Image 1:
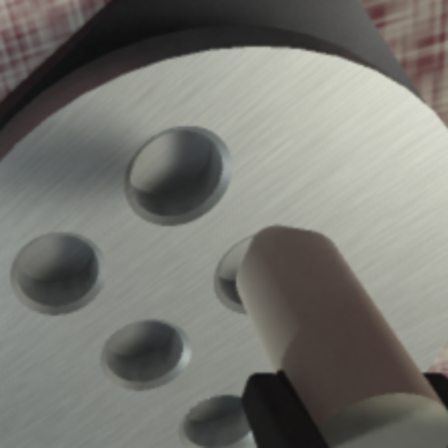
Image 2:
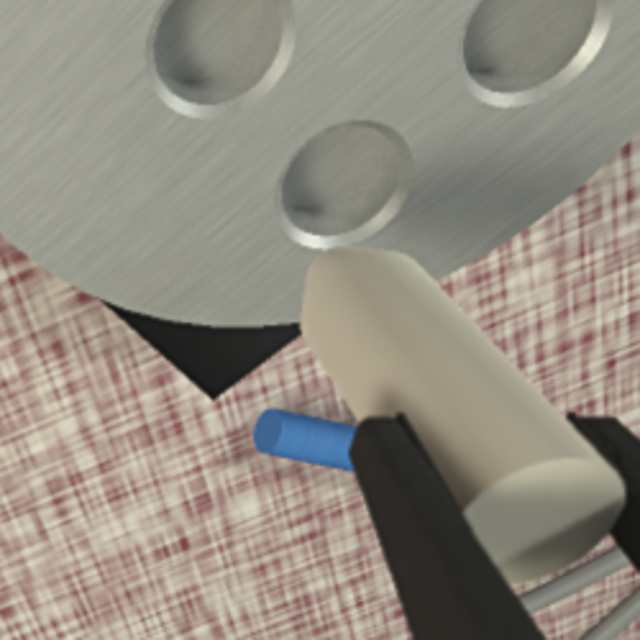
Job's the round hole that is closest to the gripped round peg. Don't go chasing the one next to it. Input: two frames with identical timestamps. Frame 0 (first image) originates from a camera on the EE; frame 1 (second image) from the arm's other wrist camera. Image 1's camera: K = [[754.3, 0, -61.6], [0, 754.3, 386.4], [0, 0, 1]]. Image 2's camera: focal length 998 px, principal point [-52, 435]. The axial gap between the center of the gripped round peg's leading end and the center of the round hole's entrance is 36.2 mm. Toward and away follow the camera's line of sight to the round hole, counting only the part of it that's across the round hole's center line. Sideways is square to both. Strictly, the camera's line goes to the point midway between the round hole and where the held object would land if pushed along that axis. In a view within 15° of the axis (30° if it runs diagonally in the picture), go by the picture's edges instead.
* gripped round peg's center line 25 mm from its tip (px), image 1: [304, 304]
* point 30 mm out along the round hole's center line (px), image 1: [203, 230]
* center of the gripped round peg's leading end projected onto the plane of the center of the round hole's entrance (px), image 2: [275, 186]
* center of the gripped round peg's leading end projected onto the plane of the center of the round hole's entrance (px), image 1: [230, 180]
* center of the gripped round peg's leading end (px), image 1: [271, 245]

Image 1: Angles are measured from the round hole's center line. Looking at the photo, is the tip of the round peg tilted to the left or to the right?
To the right.
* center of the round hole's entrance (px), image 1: [177, 178]

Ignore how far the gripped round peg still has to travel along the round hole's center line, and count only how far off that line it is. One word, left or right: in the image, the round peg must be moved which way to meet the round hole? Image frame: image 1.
left
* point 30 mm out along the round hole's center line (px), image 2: [399, 255]
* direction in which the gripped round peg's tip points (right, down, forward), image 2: [-0.07, -0.61, 0.79]
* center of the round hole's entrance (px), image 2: [343, 187]
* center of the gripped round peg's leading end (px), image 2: [335, 271]
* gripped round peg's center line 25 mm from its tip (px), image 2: [394, 346]

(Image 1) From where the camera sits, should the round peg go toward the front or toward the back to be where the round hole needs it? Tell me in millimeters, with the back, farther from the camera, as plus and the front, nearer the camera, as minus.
-9.0 mm

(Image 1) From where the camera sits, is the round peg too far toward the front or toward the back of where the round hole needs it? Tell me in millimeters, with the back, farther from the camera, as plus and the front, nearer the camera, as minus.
+9.0 mm
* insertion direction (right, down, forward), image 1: [0.04, -0.63, 0.78]

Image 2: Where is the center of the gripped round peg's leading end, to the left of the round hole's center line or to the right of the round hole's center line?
left

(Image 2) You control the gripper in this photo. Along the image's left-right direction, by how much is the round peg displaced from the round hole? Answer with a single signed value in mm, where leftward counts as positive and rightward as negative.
+10.2 mm
